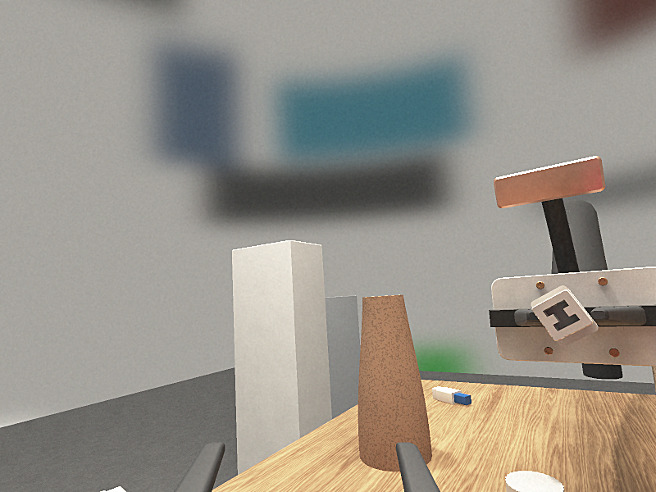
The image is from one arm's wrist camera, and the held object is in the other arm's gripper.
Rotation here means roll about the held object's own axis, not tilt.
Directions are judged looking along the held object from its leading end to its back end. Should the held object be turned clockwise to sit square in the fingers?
Yes
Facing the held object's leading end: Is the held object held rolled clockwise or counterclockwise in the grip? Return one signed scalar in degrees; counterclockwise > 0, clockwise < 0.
28
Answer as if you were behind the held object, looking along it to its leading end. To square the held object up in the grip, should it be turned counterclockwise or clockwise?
Counterclockwise
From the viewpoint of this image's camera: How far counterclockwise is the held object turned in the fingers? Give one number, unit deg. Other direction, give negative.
28
